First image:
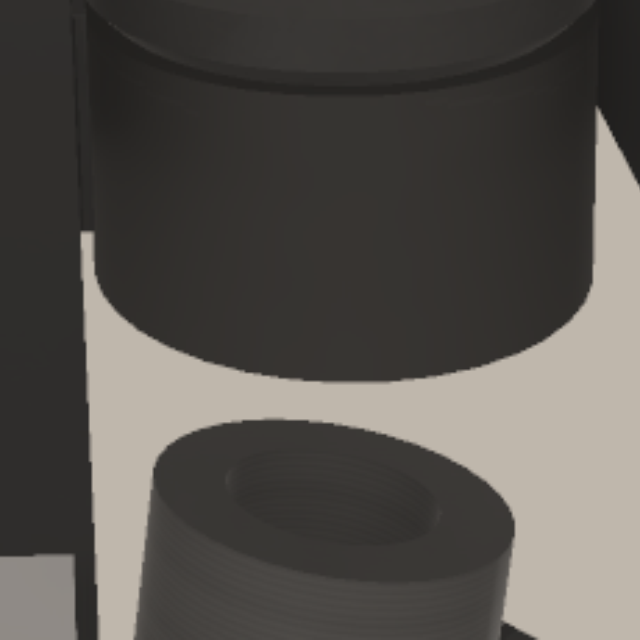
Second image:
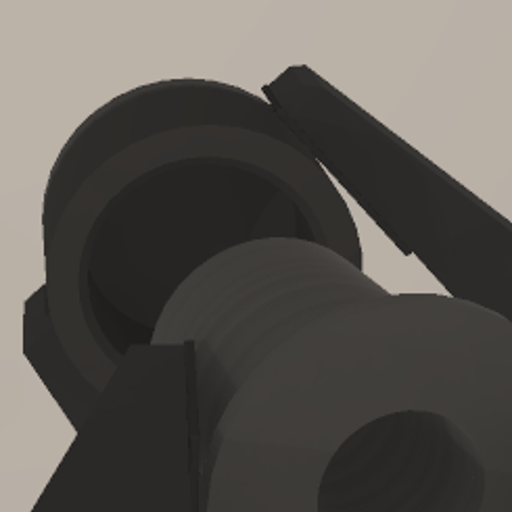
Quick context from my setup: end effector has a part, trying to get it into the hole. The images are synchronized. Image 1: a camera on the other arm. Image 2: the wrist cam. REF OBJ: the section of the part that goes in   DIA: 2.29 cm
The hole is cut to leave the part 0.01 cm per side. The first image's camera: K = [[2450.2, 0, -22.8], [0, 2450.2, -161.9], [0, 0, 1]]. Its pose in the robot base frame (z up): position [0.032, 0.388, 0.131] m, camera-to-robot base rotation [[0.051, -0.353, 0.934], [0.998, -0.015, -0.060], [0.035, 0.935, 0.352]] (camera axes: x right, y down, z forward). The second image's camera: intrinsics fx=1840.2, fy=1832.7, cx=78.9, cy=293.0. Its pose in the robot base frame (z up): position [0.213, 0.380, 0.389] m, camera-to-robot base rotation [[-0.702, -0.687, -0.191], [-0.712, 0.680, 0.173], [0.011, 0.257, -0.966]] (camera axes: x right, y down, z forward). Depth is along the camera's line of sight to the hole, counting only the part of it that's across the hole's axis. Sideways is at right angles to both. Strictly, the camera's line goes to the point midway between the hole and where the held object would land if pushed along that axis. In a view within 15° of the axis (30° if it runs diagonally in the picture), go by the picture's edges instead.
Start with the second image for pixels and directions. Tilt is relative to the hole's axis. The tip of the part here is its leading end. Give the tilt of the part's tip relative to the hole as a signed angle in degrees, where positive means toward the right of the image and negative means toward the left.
-10°
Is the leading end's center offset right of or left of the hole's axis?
right
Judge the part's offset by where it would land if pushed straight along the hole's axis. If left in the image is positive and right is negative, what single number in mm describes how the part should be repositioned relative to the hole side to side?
+3.1 mm
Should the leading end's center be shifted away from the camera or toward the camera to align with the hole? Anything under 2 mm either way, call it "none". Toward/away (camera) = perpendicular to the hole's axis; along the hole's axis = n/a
toward
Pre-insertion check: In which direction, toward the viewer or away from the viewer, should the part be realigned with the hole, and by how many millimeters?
Toward the viewer, 4.4 mm
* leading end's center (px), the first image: [332, 495]
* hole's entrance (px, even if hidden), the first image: [339, 257]
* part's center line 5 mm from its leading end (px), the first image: [323, 567]
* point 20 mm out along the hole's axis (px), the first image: [342, 529]
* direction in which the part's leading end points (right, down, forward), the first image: [0.09, -0.98, -0.18]
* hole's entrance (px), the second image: [205, 279]
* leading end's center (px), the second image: [268, 356]
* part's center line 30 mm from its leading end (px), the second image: [391, 483]
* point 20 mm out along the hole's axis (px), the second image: [228, 348]
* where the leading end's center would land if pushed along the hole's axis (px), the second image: [249, 308]
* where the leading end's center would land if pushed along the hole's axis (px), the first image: [330, 297]
